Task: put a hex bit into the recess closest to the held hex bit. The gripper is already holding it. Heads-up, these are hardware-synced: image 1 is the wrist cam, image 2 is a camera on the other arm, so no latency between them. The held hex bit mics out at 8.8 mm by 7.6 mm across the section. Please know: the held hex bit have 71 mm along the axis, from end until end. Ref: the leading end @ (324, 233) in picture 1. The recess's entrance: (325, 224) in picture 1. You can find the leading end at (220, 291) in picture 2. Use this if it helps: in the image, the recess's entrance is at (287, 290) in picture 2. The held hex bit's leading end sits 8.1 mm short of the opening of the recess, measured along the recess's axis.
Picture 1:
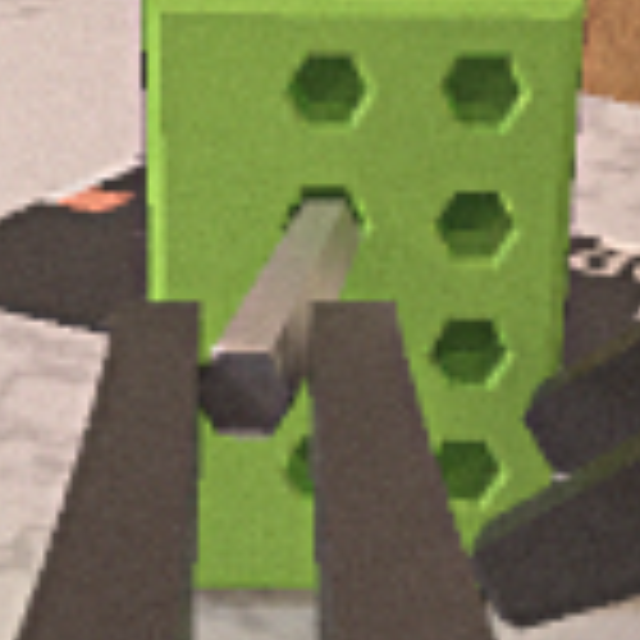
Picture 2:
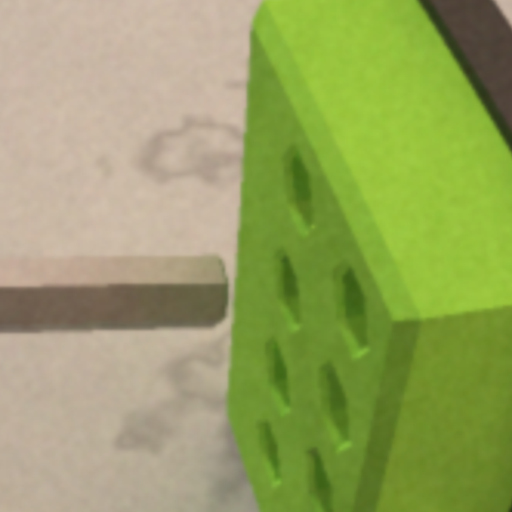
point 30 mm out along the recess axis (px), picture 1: (321, 317)
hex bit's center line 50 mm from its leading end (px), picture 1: (274, 332)
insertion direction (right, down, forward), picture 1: [0.05, -0.40, 0.92]
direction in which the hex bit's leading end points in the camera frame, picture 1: [0.12, -0.25, 0.96]
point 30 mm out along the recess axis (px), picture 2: (32, 336)
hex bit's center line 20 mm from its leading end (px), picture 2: (46, 295)
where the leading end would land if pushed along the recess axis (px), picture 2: (288, 280)
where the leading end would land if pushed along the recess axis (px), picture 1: (325, 211)

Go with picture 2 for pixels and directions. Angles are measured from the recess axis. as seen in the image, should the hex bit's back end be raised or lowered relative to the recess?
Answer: it should be lowered.

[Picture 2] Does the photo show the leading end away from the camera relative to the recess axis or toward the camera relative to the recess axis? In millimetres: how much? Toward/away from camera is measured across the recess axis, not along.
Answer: toward, 1.2 mm

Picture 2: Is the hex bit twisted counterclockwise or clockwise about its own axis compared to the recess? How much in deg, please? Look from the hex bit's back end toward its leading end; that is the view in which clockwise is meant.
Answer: 0.0°

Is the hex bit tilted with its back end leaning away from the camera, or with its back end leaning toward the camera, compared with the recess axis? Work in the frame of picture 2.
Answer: toward
